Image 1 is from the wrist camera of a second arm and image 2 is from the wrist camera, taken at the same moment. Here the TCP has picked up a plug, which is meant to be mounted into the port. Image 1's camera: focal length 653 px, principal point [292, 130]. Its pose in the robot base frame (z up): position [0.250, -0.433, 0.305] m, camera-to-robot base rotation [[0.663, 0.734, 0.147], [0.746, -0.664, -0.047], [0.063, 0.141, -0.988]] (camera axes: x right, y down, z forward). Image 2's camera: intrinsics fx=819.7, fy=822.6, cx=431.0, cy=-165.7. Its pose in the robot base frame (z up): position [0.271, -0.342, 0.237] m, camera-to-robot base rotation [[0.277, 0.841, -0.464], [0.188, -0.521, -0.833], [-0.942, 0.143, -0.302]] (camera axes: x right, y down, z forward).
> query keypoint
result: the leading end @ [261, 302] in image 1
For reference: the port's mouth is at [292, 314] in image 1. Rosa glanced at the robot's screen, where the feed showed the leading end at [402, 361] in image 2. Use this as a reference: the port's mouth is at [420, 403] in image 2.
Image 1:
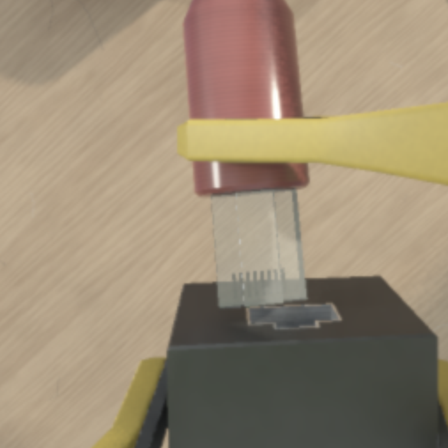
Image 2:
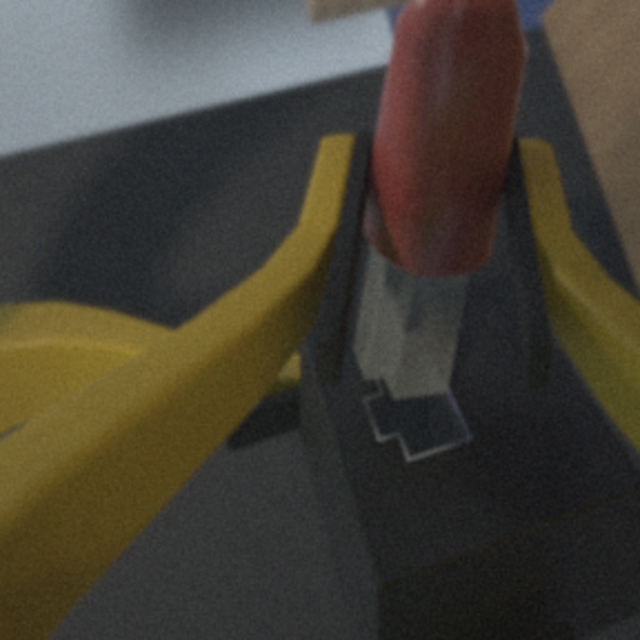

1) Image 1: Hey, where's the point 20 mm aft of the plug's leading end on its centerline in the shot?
[250, 156]
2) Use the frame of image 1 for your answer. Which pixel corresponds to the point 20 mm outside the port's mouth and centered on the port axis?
[290, 169]
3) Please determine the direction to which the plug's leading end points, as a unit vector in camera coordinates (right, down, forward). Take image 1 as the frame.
[0.09, 0.98, -0.15]
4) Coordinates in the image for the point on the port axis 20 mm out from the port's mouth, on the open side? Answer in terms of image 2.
[423, 245]
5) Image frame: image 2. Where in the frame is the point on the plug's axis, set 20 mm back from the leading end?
[431, 197]
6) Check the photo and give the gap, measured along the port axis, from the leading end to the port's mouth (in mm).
2.1
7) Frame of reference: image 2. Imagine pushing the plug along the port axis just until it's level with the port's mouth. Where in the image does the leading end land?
[402, 376]
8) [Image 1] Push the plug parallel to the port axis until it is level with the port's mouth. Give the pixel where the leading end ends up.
[262, 317]
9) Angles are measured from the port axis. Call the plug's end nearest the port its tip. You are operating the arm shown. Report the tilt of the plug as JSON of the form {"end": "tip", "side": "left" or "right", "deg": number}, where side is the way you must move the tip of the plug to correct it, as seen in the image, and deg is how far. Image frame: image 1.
{"end": "tip", "side": "left", "deg": 4}
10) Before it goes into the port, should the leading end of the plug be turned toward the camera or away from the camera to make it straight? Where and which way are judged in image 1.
away
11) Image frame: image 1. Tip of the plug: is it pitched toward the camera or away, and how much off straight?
Toward, 11°
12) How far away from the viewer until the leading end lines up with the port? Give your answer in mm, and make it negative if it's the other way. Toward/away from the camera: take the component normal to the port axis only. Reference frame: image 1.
1.0
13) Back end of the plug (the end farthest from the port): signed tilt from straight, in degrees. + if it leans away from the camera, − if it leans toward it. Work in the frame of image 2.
7°
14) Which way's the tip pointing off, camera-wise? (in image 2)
Toward the camera.
